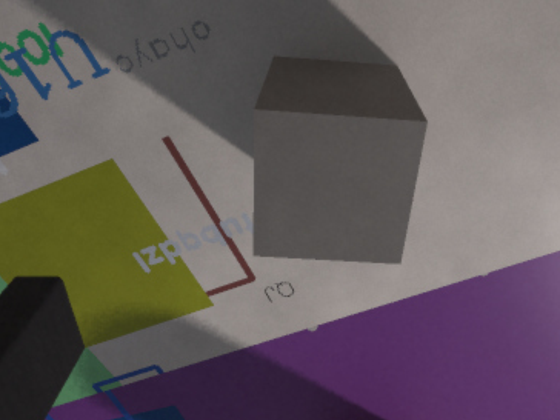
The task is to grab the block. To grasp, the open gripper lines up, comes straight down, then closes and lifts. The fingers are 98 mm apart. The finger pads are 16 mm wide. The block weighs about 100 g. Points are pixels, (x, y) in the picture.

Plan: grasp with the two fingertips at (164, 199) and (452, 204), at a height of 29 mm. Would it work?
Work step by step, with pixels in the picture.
Way in: clear.
The fingers overlap it by 26 mm from their tips.
Width at the pads: 44 mm
Once gripped, the pads press on it head-on.
Weight: about 100 g
Center of mass: (332, 151), 20 mm horizontally from the middle of where it's gripped
The pads can hold that.
Answer: Yes
